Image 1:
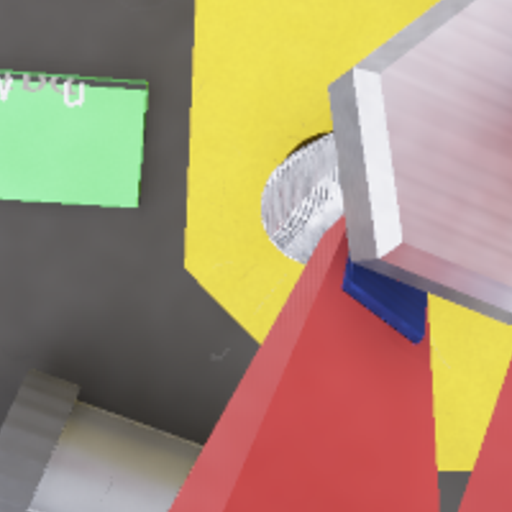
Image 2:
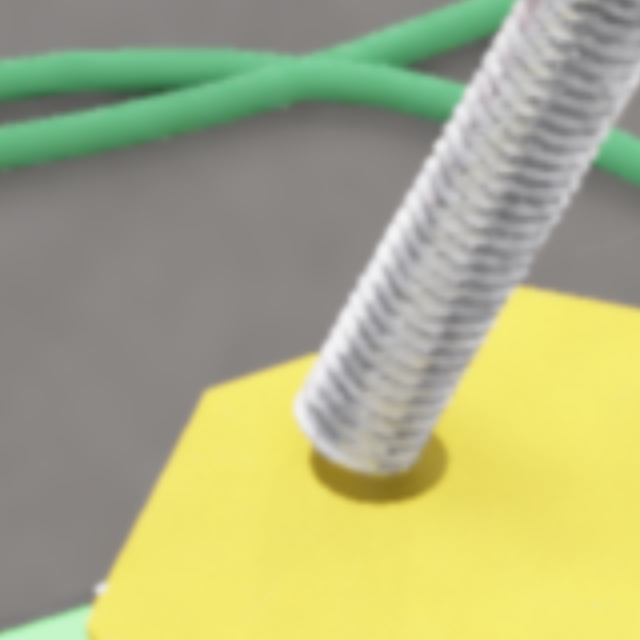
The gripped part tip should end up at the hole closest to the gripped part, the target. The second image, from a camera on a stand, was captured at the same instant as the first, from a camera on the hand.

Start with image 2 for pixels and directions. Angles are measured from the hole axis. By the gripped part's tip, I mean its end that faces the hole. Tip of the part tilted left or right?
Left

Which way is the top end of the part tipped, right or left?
It's tipped right.

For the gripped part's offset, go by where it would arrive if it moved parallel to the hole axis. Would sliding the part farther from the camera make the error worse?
Yes

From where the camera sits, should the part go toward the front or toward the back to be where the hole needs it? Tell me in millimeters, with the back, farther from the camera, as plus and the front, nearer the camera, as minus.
-1 mm

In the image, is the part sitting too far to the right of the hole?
No
